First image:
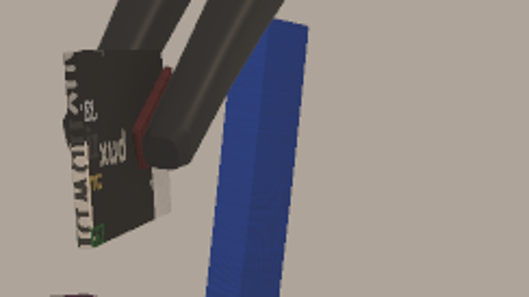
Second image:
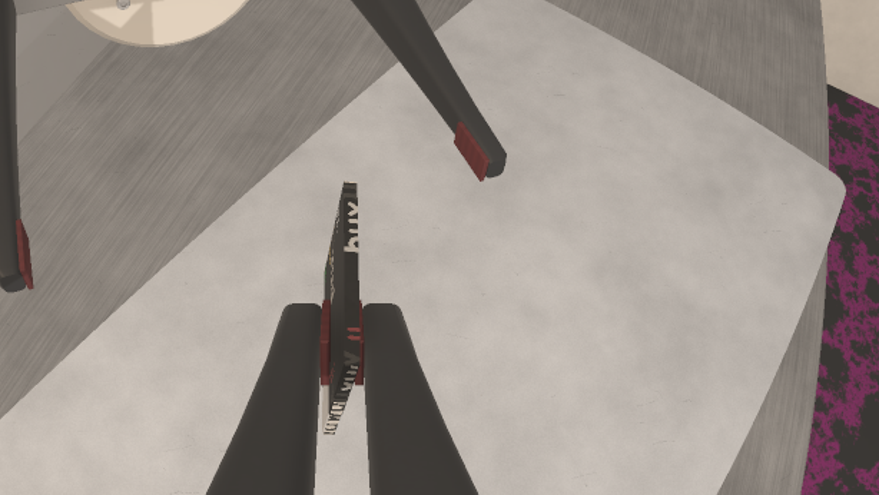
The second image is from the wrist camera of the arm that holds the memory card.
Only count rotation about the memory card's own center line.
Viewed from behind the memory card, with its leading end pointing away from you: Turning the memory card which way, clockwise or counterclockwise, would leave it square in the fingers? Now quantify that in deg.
8° counterclockwise
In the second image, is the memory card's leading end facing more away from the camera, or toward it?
Away
